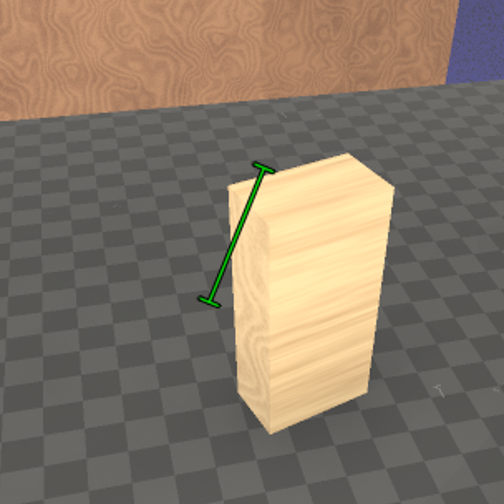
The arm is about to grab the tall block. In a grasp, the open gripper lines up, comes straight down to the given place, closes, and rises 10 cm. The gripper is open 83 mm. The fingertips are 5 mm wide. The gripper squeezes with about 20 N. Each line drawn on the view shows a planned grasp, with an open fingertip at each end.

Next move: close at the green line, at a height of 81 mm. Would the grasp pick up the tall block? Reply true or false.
false
